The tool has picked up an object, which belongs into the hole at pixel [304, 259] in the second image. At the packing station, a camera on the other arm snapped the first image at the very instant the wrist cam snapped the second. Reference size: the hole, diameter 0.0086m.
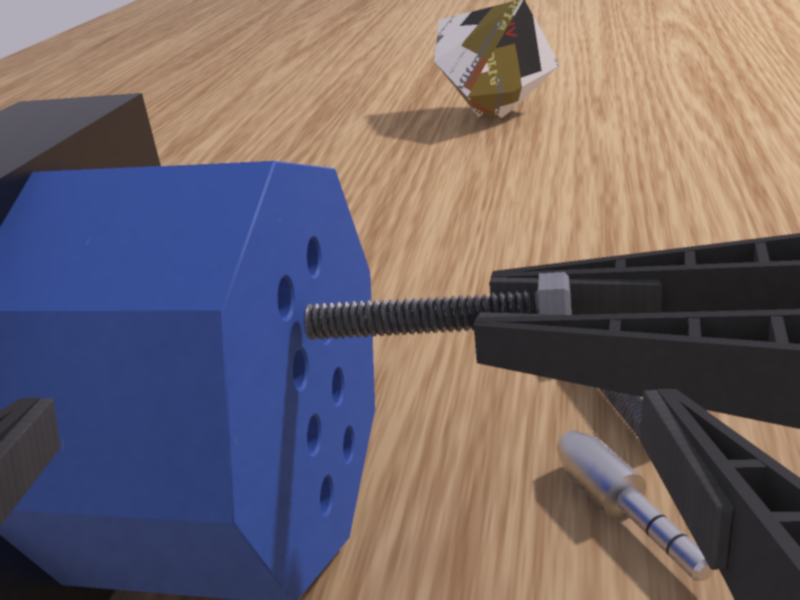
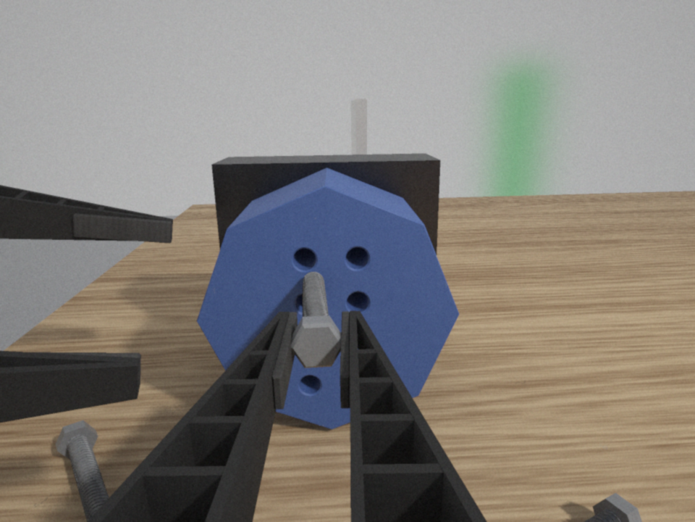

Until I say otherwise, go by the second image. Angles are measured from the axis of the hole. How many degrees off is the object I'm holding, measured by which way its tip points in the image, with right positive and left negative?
-2.9°

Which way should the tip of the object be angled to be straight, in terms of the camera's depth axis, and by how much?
Toward the camera, 2.3°

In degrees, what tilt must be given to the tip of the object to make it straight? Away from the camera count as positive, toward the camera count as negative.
-2.3°

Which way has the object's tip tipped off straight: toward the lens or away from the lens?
Away from the lens, by 2.3°.

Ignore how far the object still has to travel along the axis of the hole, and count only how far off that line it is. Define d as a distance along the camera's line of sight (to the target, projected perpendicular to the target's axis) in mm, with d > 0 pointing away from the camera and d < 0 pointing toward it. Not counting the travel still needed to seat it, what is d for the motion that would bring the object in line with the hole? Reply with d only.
-6.9

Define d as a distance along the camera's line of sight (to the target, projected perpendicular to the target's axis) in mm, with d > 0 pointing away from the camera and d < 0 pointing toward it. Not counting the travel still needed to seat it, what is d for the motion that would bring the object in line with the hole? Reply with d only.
-6.9

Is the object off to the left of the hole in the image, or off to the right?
It's off to the right.

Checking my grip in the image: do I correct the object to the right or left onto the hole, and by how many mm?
Left, 4.4 mm
